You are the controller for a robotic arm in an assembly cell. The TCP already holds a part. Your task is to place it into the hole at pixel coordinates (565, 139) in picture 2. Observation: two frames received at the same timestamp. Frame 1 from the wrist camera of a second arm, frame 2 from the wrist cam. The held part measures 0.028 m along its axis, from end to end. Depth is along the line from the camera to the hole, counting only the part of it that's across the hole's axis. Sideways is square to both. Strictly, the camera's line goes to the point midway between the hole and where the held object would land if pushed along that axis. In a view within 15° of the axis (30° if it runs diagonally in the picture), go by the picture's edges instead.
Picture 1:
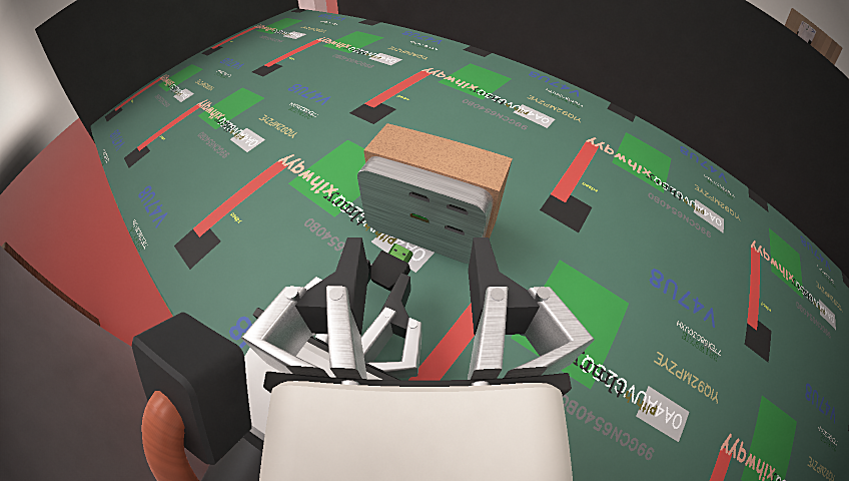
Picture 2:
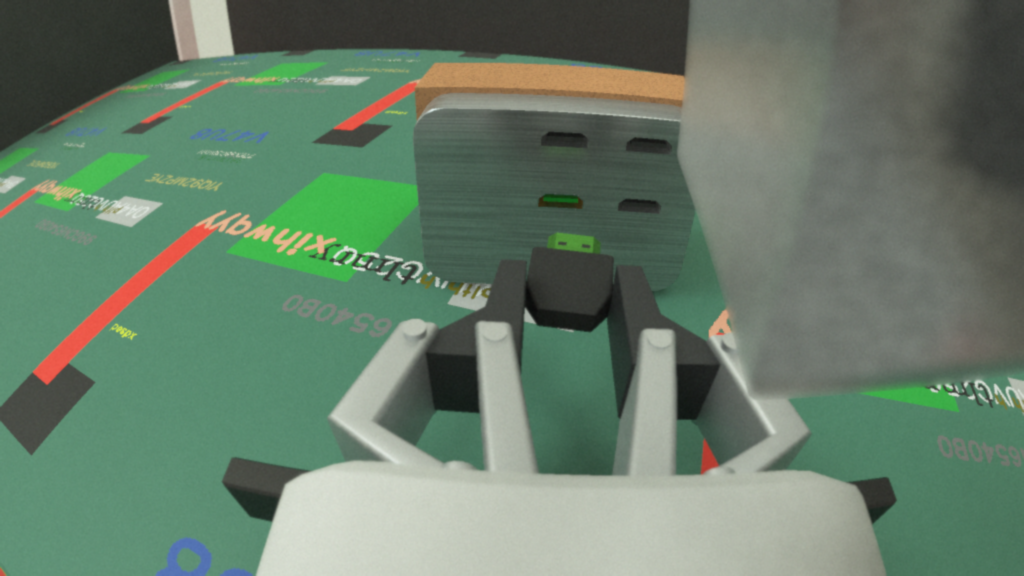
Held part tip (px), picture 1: [403, 248]
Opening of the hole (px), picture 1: [419, 196]
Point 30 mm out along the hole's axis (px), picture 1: [398, 230]
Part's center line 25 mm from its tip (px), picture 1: [382, 281]
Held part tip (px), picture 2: [574, 240]
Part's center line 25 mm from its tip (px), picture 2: [566, 311]
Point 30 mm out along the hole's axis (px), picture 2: [569, 184]
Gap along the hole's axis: 3.0 cm
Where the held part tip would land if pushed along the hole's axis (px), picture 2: [570, 188]
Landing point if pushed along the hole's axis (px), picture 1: [422, 214]
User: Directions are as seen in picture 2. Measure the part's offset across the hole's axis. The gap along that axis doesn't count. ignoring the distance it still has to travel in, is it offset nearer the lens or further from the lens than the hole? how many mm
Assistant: further from the lens, 17 mm
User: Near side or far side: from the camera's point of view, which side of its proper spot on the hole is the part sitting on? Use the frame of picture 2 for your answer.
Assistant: Far side
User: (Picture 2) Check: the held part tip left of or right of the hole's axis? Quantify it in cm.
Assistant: 0.0 cm
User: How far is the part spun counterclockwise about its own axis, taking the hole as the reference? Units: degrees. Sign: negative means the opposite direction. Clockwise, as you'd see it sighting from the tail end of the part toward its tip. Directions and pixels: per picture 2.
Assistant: 0
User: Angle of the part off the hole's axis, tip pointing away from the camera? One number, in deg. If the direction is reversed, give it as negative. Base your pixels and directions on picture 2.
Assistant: -8
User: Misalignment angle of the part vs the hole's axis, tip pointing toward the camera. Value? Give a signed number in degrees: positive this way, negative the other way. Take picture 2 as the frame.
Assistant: 8
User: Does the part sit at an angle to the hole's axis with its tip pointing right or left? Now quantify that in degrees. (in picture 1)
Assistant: Right, 2°
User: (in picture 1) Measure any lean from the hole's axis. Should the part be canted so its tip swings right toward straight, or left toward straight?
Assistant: Left
